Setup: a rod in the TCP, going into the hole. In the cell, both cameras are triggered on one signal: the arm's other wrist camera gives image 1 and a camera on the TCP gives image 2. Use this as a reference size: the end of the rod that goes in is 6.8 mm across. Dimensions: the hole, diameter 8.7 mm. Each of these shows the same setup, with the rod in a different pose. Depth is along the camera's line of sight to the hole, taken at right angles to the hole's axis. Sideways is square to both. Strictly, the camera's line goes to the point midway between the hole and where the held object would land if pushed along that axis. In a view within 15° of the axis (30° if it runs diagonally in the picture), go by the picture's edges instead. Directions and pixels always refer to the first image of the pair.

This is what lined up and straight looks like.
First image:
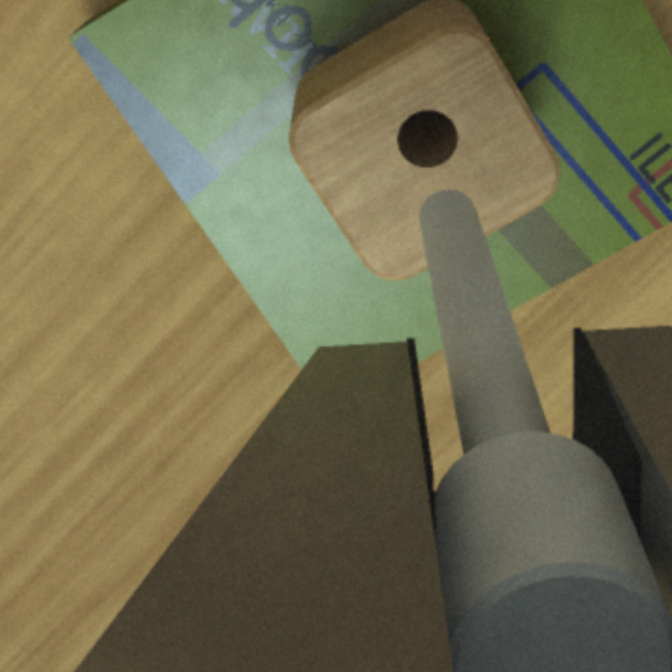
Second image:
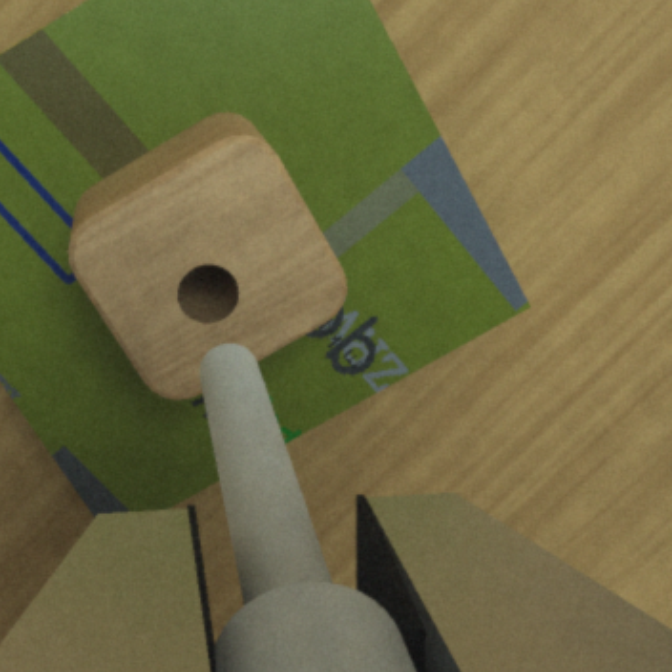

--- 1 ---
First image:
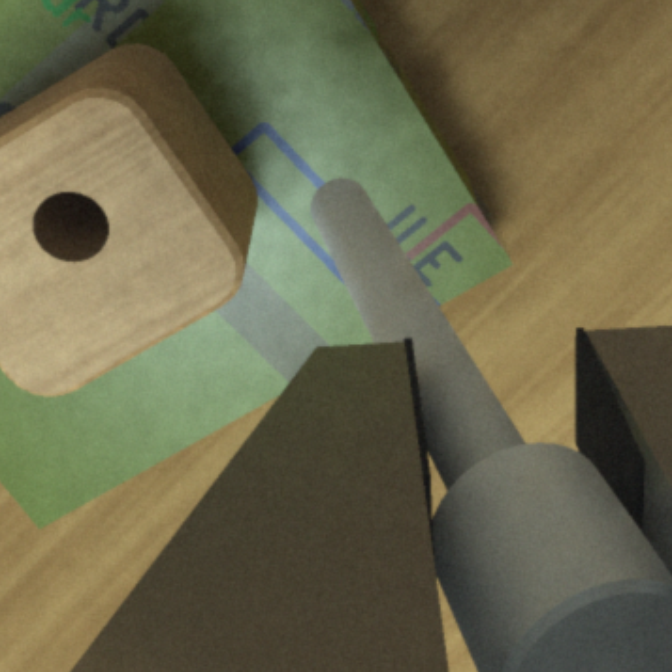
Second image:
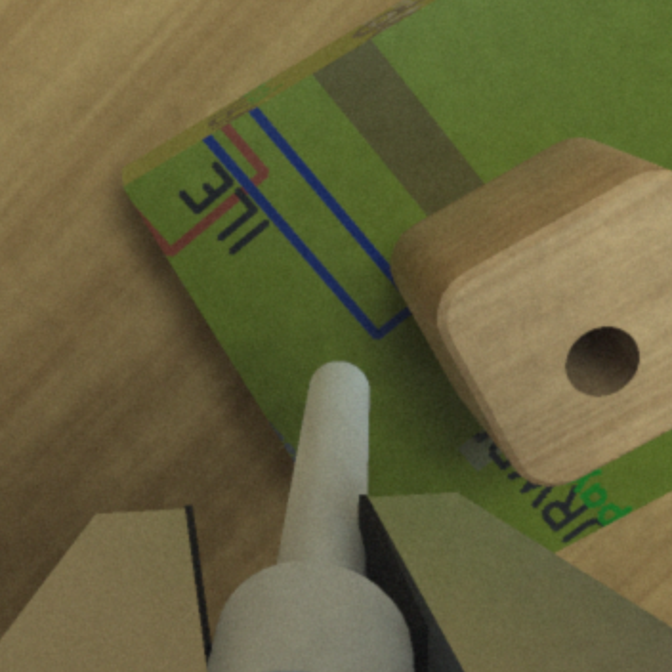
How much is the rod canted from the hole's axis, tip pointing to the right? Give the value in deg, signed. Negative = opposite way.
-13.6
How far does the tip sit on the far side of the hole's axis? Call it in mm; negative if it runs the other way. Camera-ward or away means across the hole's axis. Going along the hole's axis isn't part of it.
-12
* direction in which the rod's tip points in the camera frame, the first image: [-0.27, -0.32, 0.91]

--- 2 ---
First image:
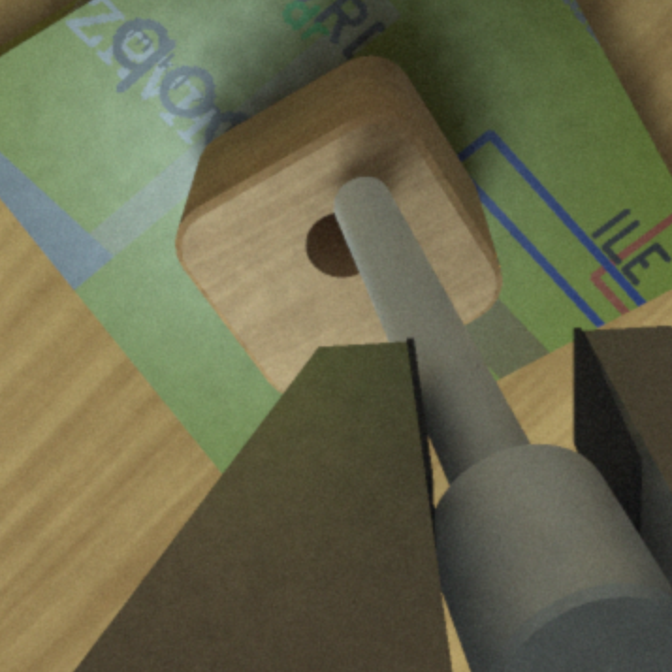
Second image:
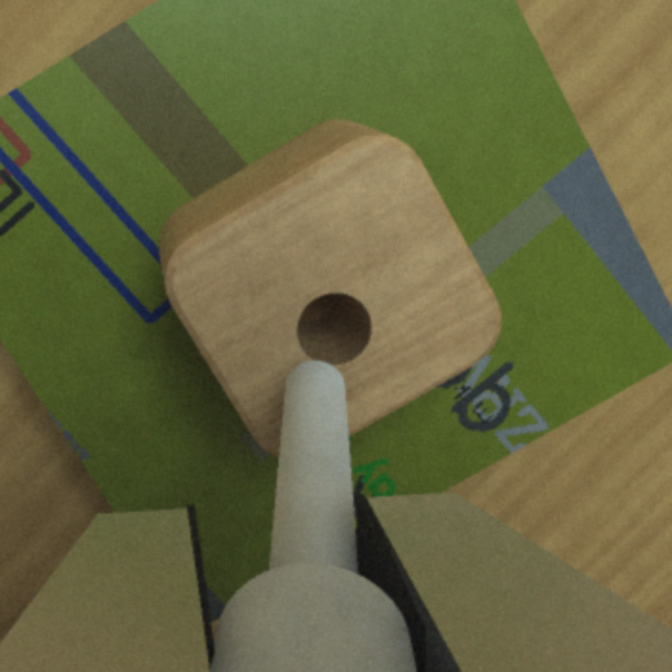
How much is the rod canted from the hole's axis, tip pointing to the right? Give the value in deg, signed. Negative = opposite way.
-10.1
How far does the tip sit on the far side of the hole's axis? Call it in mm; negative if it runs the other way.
-6
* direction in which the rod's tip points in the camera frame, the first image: [-0.22, -0.32, 0.92]

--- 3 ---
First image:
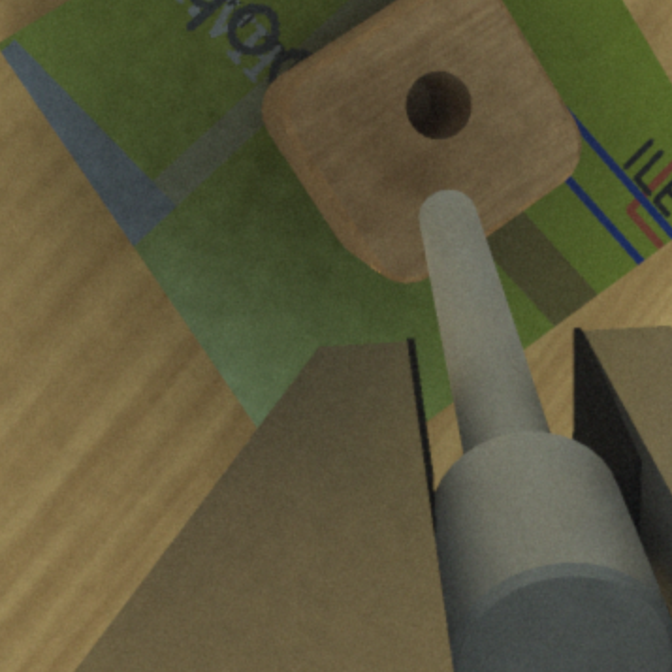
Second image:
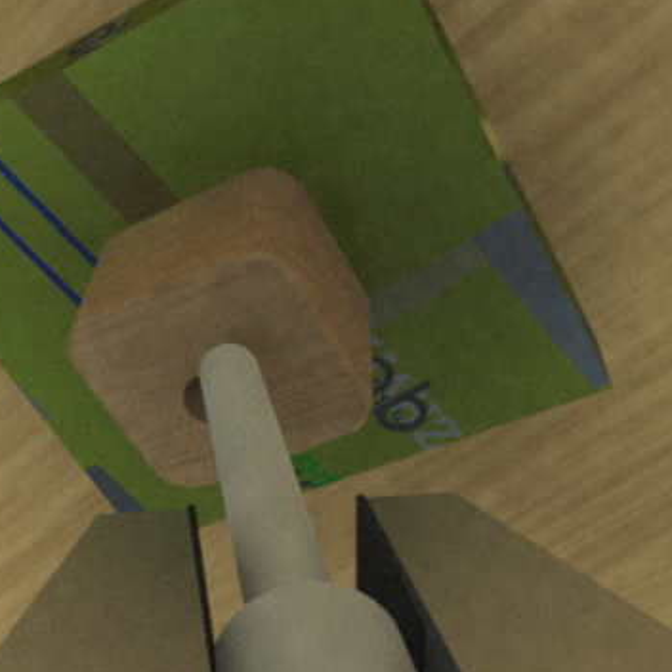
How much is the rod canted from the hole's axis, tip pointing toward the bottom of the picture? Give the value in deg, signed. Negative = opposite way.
-17.5
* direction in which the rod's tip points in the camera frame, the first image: [-0.04, -0.28, 0.96]

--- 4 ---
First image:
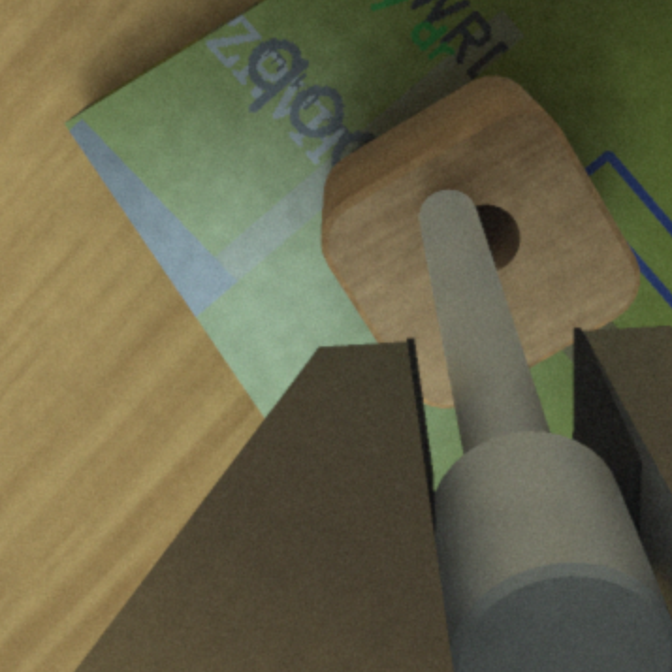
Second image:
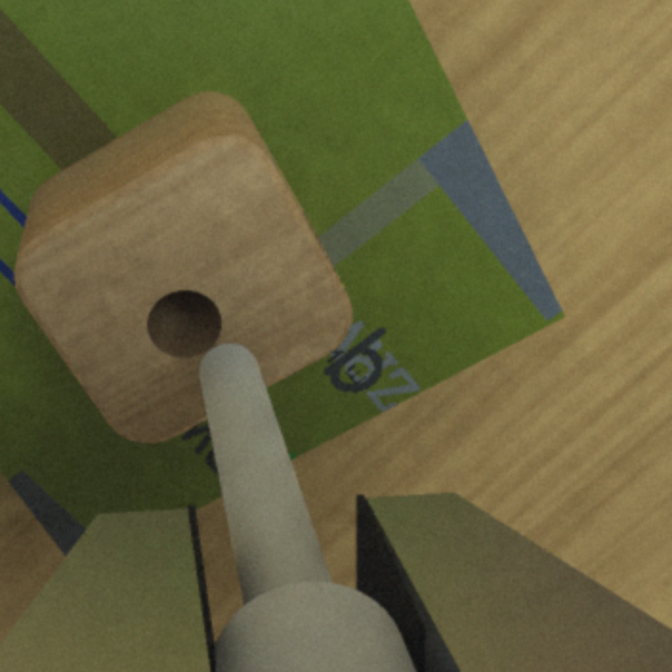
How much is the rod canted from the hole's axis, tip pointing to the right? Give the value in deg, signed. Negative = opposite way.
1.9
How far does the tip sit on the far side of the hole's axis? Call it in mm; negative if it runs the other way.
-6
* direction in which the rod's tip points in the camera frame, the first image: [-0.04, -0.28, 0.96]
